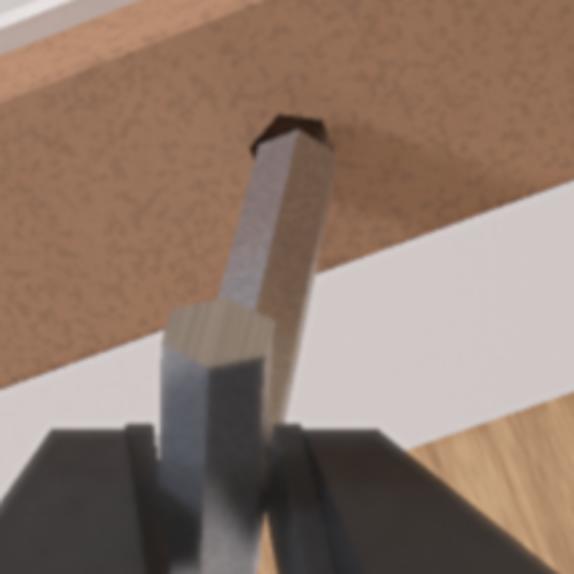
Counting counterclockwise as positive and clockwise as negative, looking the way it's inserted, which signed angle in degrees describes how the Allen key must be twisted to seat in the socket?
22.3°

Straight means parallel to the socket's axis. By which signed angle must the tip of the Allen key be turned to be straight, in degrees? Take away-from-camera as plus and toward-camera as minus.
+6.1°

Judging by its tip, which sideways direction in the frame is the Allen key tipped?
Right

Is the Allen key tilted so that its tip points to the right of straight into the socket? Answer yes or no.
yes
